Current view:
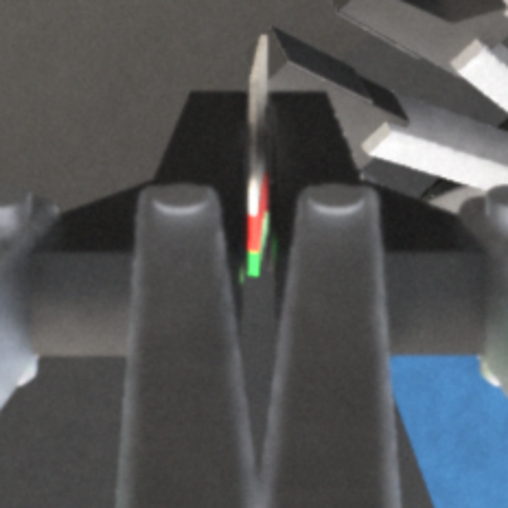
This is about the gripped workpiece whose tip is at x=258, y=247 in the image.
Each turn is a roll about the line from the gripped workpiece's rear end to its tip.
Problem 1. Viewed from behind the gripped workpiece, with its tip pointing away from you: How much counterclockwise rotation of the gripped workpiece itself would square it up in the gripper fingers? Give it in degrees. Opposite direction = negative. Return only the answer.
+8
